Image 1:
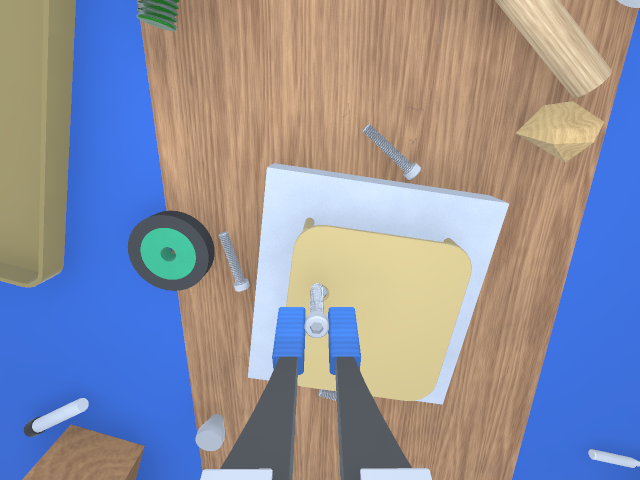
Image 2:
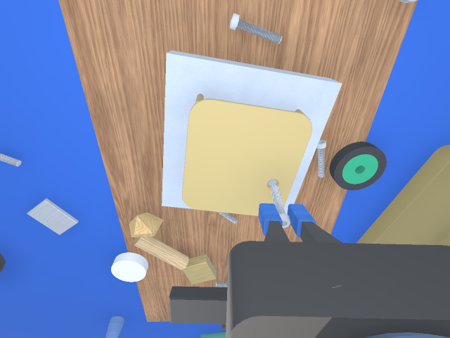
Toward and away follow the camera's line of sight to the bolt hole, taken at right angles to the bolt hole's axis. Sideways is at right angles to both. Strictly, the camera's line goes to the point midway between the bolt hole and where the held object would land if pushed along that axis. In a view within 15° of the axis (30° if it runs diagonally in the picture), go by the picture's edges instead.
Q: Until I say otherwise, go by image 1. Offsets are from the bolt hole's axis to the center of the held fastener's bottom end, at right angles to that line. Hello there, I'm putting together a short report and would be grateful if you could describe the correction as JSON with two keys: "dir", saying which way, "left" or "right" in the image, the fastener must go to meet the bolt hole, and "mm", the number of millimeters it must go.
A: {"dir": "right", "mm": 1}
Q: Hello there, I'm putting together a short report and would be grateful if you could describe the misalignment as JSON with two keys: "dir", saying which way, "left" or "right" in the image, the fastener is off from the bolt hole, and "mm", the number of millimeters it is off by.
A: {"dir": "left", "mm": 1}
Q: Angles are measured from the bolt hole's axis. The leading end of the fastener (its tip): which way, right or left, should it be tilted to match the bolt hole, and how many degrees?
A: Right, 1.9°
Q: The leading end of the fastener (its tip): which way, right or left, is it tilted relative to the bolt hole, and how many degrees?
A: Left, 1.9°
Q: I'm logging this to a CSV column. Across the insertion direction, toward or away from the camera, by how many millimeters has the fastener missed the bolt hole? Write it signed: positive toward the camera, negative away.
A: 3
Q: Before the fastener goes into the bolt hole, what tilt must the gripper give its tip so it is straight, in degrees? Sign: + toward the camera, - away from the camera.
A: +3.7°
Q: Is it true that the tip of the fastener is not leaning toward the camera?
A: Yes
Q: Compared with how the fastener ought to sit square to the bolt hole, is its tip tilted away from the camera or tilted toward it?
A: Away from the camera
